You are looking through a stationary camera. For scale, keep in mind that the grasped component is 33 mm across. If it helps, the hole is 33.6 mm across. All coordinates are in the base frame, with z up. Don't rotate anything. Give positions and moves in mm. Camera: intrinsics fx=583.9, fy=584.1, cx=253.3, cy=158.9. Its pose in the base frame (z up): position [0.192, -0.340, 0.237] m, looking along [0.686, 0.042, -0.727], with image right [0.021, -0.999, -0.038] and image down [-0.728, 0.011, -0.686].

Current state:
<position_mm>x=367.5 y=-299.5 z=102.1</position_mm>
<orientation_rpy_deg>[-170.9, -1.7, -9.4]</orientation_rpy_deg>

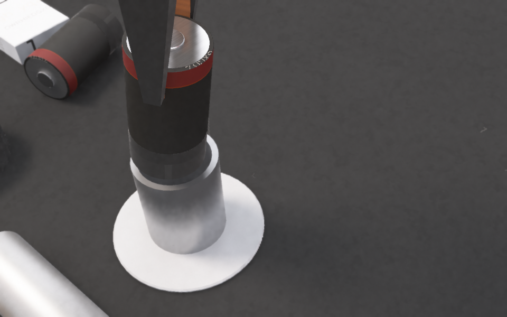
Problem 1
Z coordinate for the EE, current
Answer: 102.1
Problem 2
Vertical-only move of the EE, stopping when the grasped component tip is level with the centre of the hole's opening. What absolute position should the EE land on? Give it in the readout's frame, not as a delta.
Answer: x=367.5 y=-299.5 z=98.0
